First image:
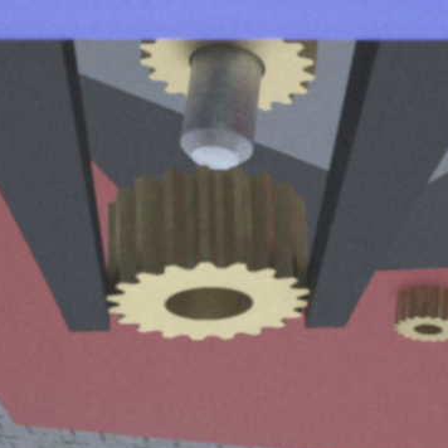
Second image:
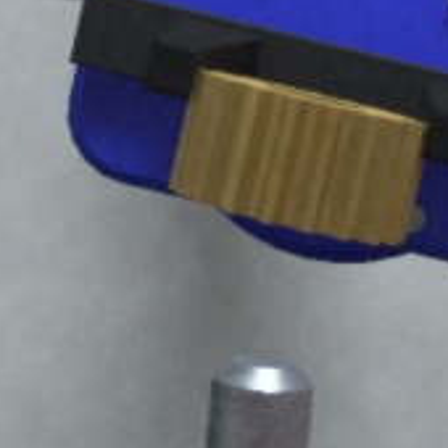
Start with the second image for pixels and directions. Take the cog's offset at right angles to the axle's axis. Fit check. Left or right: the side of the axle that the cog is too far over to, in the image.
Right
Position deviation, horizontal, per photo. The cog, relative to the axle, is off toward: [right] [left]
Right
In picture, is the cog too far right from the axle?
Yes
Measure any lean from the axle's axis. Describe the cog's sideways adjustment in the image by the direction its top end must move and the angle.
Left, 8°
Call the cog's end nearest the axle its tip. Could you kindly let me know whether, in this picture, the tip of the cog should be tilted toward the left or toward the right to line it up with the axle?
The tip should be tilted toward the right.
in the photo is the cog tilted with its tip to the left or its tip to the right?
left
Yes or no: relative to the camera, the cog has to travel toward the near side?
Yes
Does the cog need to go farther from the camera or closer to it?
Closer to the camera, by 12 mm.
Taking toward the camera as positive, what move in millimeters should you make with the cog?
12 mm
